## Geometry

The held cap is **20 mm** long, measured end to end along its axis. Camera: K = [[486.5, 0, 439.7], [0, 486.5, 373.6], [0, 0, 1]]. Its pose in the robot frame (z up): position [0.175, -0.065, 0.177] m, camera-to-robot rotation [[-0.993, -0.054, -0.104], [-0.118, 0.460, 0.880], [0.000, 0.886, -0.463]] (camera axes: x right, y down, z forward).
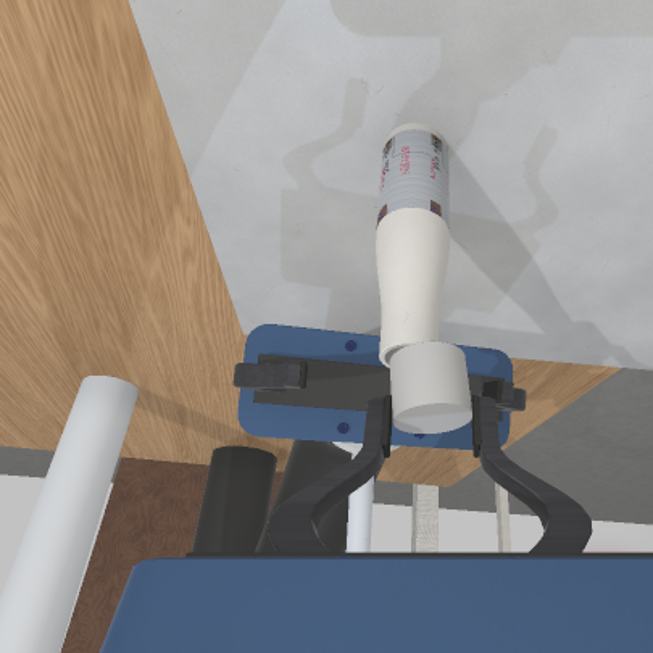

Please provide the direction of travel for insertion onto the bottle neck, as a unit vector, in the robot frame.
[0.00, 0.00, -1.00]
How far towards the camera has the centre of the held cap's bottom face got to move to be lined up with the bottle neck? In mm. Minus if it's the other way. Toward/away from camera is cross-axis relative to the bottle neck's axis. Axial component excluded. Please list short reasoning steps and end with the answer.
Leading end at (427, 360), bottle neck at (409, 359)
Gap along the axis ≈ 2.9 mm
Pushed straight on, it lands at (427, 352)
Its miss has a component of 6.8 px nearer to the camera
Scale that way ≈ 1.54 px/mm
Offset = 6.8 / 1.54 = 4.4 mm
Answer: -4.4
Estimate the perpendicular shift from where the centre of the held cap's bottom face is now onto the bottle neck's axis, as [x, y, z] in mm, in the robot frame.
[5.6, 4.8, 0.0]
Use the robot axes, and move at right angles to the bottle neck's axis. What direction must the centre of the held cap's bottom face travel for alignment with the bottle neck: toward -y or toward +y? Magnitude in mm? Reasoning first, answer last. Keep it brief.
Move to the right ≈ -5.9 mm, along [-1.00, -0.07, 0.00]
Move further from the camera ≈ 4.4 mm, along [-0.07, 1.00, 0.00]
y: -5.9 × -0.07 + 4.4 × 1.0 = 4.8 mm
Answer: 4.8 mm +y
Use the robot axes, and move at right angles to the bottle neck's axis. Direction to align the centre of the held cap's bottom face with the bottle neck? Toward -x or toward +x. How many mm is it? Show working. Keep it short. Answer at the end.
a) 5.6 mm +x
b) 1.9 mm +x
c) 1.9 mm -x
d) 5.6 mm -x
Move to the right ≈ -5.9 mm, along [-1.00, -0.07, 0.00]
Move further from the camera ≈ 4.4 mm, along [-0.07, 1.00, 0.00]
x: -5.9 × -1.0 + 4.4 × -0.07 = 5.6 mm
Answer: a
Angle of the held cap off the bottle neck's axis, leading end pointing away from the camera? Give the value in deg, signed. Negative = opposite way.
0
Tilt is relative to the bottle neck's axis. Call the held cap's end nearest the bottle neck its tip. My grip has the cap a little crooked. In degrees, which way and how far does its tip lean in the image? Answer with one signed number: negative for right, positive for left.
6°
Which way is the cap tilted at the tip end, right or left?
Left
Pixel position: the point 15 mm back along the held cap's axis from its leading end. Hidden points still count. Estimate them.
(431, 403)
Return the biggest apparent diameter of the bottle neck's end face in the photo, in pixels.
60
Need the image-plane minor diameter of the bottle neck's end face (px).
29
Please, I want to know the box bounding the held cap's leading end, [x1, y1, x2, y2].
[389, 341, 464, 377]
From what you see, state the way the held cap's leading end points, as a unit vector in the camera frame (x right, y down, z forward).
[-0.10, -0.89, 0.45]
